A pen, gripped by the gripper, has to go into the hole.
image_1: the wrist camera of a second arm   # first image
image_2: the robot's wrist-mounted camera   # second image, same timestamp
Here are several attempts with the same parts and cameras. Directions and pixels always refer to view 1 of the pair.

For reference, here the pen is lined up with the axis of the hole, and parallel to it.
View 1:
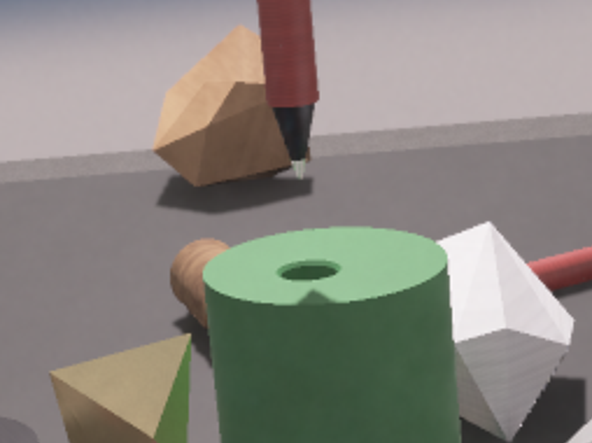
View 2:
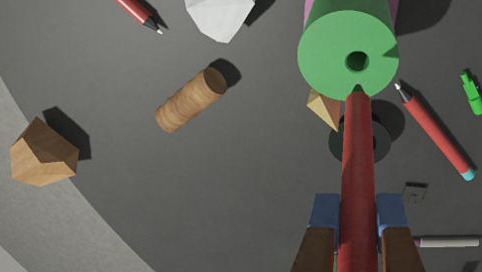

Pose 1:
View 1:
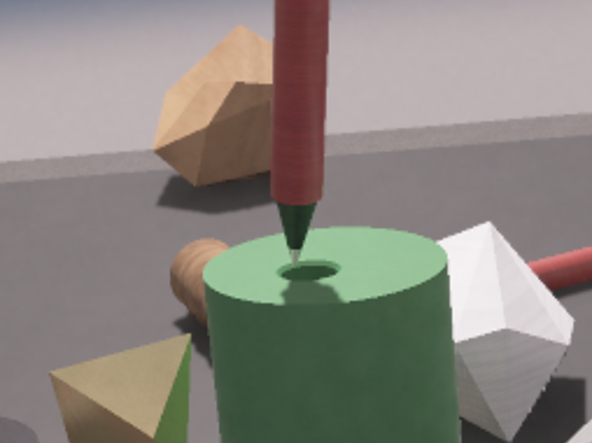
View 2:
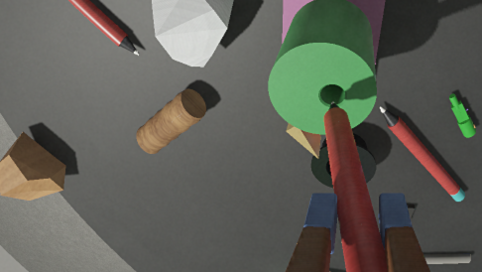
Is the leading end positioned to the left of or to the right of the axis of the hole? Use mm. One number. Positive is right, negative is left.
-2.6

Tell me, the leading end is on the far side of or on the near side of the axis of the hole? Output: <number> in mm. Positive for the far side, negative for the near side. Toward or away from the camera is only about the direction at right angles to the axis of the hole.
0.7

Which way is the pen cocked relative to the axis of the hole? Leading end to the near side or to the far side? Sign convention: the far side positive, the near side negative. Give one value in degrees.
10.6

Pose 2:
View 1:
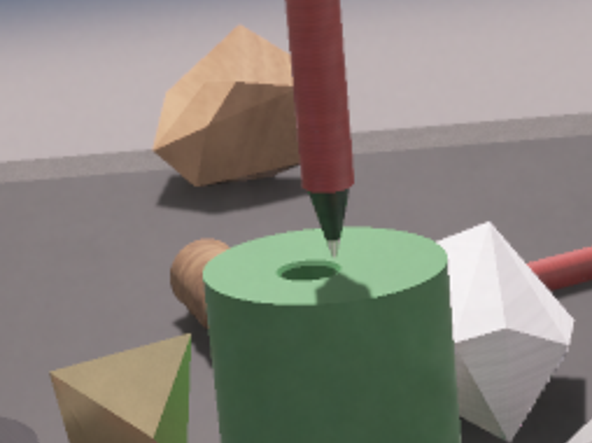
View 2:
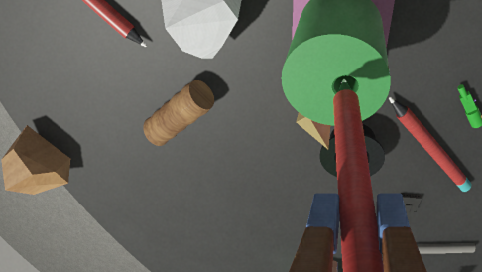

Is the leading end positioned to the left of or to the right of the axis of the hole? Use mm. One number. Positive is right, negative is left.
5.3

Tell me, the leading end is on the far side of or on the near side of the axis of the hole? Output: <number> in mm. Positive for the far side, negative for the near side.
-0.5

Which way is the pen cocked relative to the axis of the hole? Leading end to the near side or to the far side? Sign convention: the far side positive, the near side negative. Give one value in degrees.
4.9

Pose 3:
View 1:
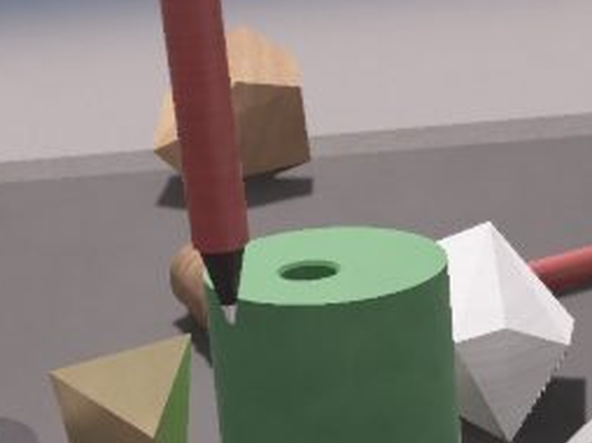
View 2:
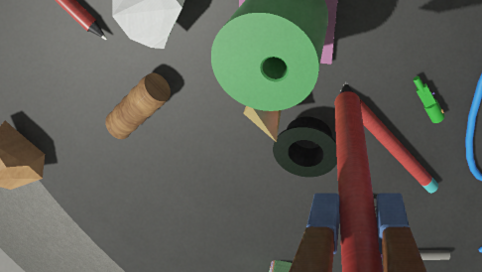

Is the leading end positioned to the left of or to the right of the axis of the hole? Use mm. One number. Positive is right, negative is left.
-15.1

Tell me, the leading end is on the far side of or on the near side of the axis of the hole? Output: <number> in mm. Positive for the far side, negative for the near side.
-27.6

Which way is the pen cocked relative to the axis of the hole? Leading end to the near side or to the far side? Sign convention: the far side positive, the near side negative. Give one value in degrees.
4.0
